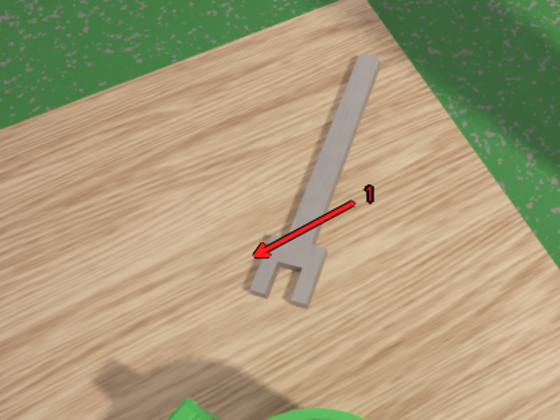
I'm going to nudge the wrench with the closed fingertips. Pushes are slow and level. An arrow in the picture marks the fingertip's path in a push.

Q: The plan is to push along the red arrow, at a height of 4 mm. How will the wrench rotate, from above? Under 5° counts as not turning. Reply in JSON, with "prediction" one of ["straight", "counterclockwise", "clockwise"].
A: {"prediction": "clockwise"}
